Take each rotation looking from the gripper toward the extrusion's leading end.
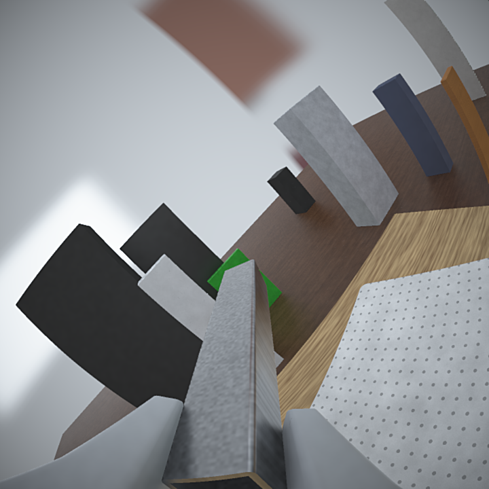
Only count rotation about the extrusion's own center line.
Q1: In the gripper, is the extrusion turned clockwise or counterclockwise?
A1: Counterclockwise
